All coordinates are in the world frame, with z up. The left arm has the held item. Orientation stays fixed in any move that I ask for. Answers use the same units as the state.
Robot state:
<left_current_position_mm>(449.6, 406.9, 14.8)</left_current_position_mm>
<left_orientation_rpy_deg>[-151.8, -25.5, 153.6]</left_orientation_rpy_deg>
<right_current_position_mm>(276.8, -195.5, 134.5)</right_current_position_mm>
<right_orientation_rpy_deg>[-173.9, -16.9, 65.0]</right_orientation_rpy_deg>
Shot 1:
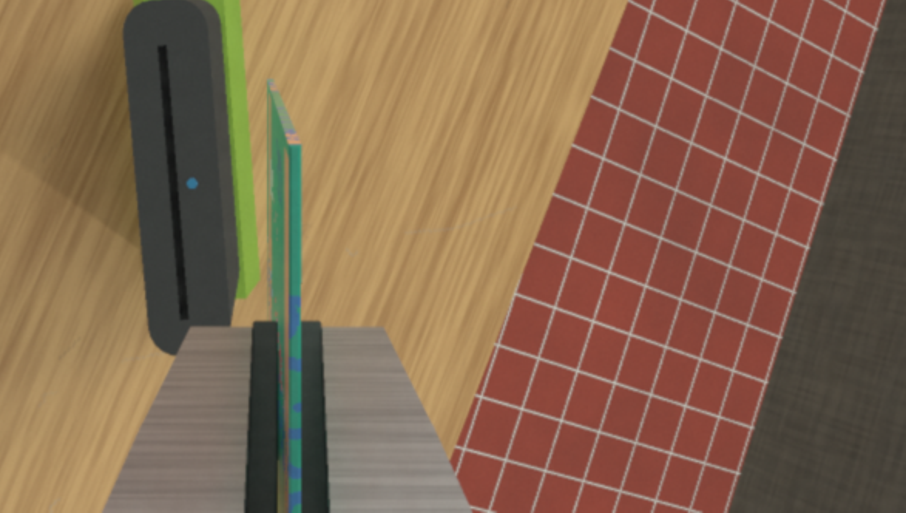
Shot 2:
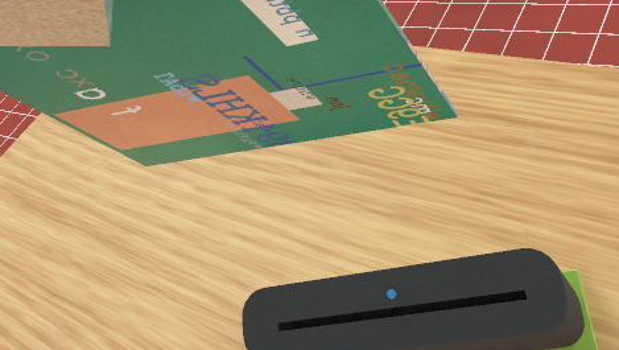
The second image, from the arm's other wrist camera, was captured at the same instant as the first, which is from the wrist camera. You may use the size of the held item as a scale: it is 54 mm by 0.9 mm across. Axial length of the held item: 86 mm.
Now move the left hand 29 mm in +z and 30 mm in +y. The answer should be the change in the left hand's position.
(0.0, 30.0, 29.0)
